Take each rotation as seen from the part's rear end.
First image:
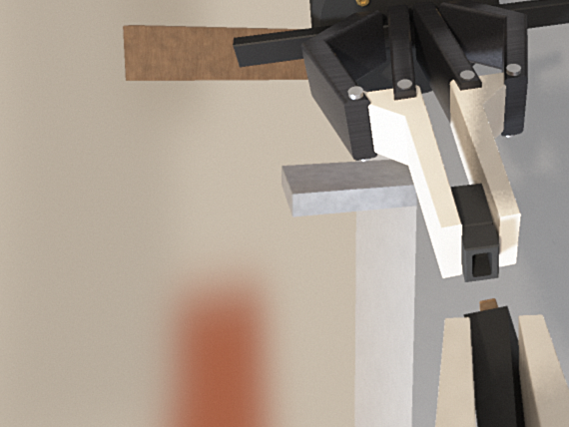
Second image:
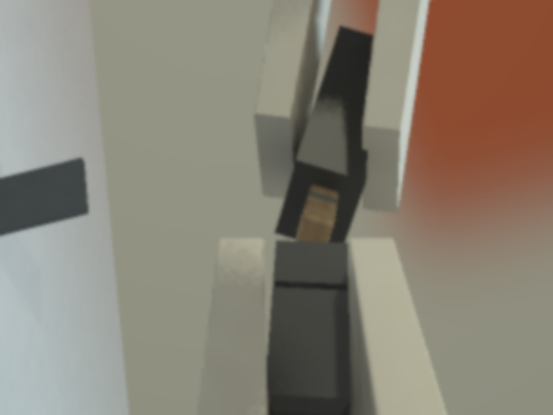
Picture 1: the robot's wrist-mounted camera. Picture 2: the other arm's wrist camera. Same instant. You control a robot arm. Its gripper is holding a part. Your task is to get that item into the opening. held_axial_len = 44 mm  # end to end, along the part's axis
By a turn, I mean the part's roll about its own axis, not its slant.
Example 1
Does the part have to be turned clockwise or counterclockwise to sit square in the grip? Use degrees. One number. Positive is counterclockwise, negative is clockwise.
-13
